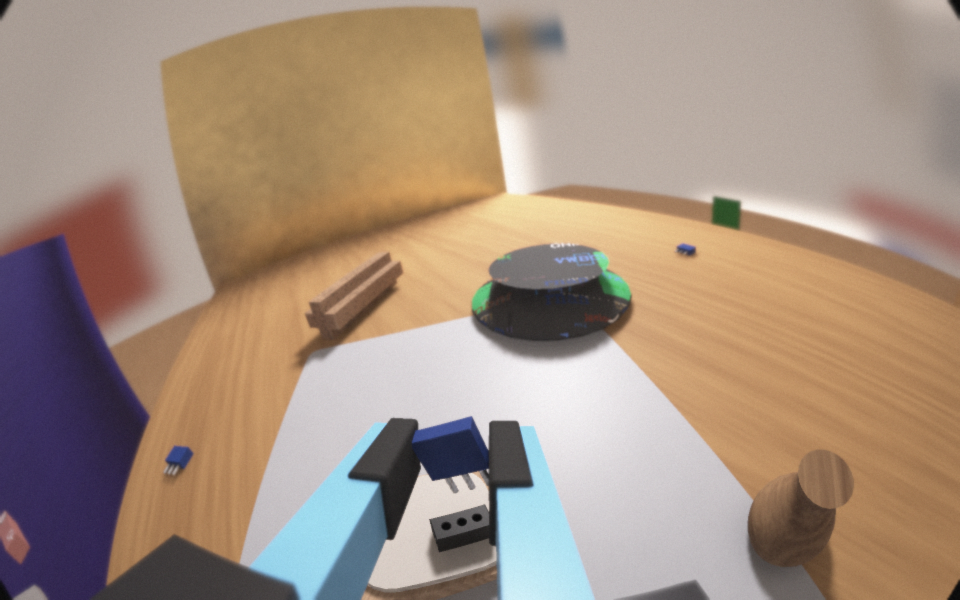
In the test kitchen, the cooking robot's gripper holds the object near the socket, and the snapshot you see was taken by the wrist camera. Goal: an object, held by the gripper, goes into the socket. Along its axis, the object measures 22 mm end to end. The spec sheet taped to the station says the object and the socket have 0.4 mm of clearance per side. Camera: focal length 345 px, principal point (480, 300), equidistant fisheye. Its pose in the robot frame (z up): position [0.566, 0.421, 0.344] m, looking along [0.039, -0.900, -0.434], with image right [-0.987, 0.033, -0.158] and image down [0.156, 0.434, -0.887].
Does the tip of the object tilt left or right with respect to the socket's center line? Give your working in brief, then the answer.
Tip at (472, 487)
20 mm back along its center line: (443, 435)
If it were straight, that would be at (470, 440)
The difference has a component of 26.8 px left
At about 4.05 px/mm, that's 26.8 / 4.05 = 6.6 mm
Its back end leans asin(6.6 / 20) = 19° that way, so its tip points right
=> Right
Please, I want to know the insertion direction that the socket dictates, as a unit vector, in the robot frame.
[0.15, 0.05, -0.99]
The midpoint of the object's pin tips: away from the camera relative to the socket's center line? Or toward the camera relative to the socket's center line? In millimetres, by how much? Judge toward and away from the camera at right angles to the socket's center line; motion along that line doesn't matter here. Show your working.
Tip at (472, 487), socket at (461, 521)
Gap along the axis ≈ 17.9 mm
Pushed straight in, it lands at (473, 518)
Its miss has a component of 2.3 px away from the camera
Scale that way ≈ 2.57 px/mm
Offset = 2.3 / 2.57 = 0.9 mm
=> Away, 0.9 mm
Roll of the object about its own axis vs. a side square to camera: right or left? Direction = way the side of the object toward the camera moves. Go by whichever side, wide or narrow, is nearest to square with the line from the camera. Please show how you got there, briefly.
Across its tip, its midline runs from (452, 491) to (492, 483)
Square to the camera, that would run from (453, 497) to (491, 477)
So it's rolled about 23° left
=> Left
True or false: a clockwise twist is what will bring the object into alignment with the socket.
False
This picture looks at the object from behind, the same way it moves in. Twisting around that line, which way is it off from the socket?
Clockwise.
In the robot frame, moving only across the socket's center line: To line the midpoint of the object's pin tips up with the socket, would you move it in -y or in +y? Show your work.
Move right ≈ -3.9 mm, along [-0.99, -0.05, -0.15]
Move away from the camera ≈ -0.9 mm, along [0.06, -1.00, -0.04]
y: -3.9 × -0.05 + -0.9 × -1.0 = 1.1 mm
=> +y
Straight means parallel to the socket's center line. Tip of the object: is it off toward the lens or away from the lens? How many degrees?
Toward the lens, 11°
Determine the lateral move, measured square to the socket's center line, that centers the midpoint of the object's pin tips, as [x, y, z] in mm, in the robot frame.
[3.8, 1.1, 0.6]
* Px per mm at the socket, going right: 3.2
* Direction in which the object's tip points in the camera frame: [0.35, 0.91, 0.22]
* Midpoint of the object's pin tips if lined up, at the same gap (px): (458, 490)
